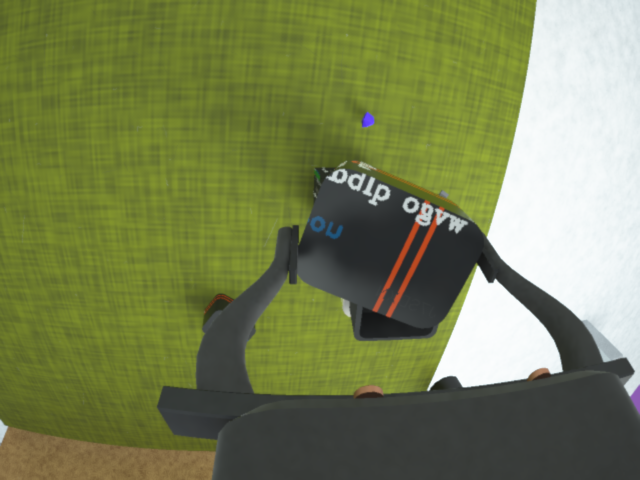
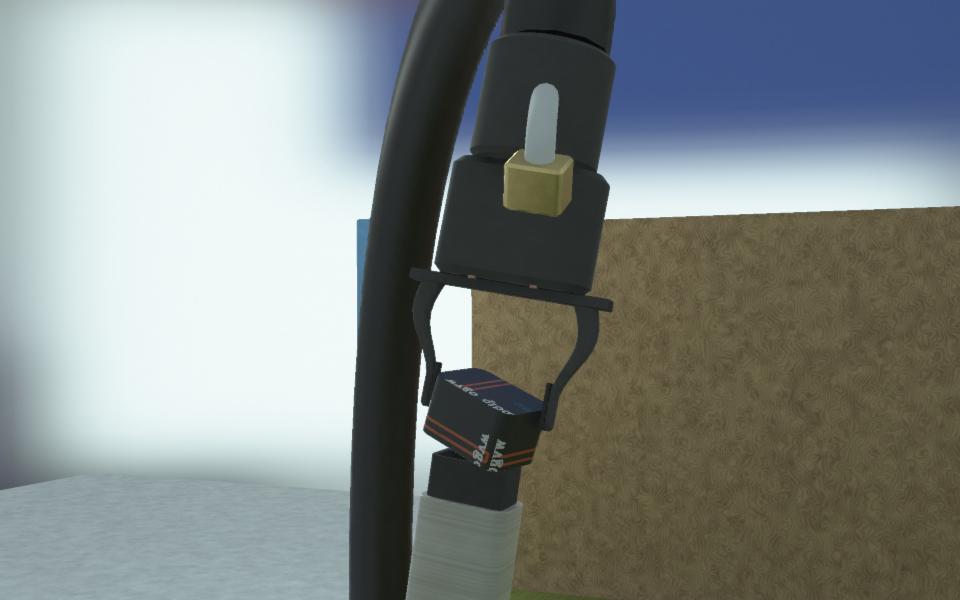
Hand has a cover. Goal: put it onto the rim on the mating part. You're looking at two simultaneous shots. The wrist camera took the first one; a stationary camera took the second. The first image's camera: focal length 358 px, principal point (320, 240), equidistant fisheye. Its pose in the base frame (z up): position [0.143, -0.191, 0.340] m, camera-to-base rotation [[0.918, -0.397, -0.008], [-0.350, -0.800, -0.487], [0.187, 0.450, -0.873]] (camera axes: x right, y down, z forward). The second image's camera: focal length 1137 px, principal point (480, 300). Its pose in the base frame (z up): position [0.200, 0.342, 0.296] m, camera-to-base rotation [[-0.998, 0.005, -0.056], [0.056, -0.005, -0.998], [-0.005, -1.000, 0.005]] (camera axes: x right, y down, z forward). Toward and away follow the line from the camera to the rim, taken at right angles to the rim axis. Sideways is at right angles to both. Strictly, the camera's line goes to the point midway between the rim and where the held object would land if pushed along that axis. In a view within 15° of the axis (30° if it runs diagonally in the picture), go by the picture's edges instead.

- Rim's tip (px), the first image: (399, 316)
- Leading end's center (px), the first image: (386, 226)
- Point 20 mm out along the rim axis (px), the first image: (408, 342)
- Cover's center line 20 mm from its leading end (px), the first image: (387, 242)
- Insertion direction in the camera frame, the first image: [-0.04, -0.45, 0.89]
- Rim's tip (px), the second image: (477, 457)
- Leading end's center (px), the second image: (477, 445)
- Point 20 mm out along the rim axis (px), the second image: (482, 424)
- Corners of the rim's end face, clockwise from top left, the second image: (429, 453), (450, 447), (524, 461), (506, 469)
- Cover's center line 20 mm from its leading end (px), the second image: (487, 411)
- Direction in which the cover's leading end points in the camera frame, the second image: [-0.26, 0.93, 0.26]
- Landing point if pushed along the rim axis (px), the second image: (472, 479)
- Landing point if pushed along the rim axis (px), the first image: (377, 209)

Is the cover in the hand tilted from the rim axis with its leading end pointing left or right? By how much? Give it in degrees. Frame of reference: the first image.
6° right

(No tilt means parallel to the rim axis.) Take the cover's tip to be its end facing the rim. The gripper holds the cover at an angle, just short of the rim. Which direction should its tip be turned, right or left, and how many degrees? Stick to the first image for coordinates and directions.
Left, 6 degrees

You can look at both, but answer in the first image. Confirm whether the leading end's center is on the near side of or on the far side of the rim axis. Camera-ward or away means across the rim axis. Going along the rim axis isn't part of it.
Near side

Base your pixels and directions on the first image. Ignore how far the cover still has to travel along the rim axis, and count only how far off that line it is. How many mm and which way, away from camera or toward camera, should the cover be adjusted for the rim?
63.1 mm away from the camera.

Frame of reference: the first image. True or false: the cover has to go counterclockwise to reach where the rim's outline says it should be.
True.

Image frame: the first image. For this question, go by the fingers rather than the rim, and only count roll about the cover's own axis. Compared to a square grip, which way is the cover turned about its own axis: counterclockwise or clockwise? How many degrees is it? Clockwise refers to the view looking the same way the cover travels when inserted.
19° clockwise

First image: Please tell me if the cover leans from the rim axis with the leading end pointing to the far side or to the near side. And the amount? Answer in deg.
13° to the far side
